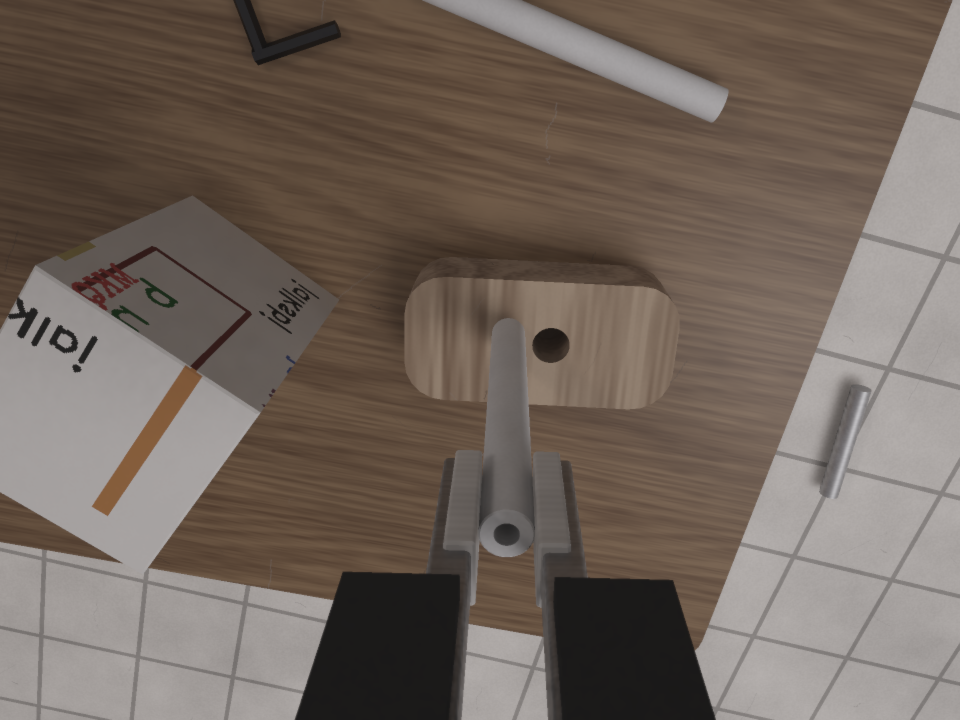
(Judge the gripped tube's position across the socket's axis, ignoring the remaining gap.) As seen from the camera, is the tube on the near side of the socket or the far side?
near
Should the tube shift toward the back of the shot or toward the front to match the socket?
Toward the back
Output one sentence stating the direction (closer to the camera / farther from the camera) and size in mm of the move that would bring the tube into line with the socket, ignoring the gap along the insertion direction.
Move it 5 mm farther from the camera.
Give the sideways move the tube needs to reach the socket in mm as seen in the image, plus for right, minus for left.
+13 mm
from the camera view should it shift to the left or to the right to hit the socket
to the right
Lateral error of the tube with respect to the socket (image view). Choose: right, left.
Left
